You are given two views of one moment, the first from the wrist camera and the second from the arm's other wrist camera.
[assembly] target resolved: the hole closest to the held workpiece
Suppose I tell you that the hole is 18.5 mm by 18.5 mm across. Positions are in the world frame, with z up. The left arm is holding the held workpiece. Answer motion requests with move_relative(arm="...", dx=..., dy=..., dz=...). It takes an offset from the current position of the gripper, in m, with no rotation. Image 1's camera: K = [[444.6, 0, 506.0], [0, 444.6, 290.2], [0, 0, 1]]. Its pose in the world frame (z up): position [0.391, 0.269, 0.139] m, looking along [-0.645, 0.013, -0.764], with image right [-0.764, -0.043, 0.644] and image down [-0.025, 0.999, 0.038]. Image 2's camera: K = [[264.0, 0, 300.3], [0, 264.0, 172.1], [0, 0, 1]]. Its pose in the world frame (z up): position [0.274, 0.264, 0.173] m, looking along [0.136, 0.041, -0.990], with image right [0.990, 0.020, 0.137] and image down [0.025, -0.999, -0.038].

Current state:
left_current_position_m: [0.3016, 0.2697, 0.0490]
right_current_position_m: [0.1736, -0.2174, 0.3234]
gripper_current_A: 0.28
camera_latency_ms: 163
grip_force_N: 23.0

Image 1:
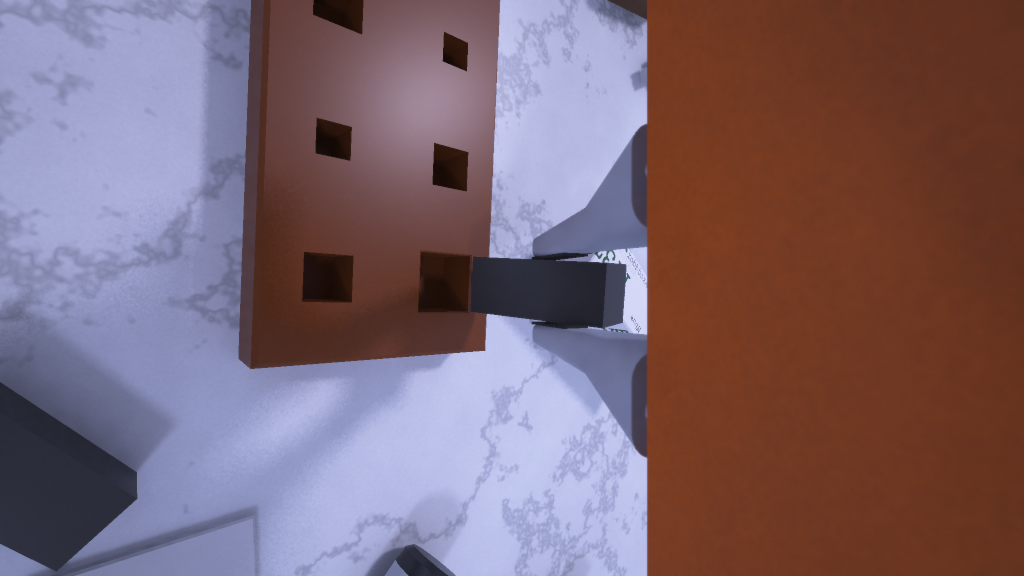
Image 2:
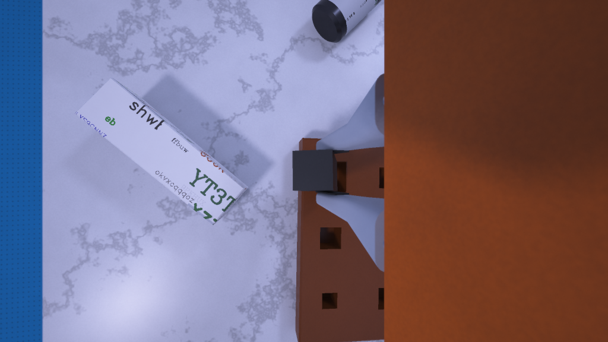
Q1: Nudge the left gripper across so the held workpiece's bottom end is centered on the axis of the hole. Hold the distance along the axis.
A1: move_relative(arm="left", dx=0.0082, dy=0.0003, dz=0.0000)
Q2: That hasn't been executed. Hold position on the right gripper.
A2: move_relative(arm="right", dx=0.0000, dy=0.0000, dz=0.0000)
